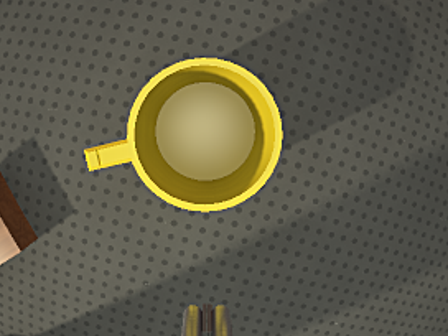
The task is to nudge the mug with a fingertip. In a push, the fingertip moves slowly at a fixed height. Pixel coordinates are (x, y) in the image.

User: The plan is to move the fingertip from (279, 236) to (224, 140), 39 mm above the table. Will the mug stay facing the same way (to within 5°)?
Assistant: No
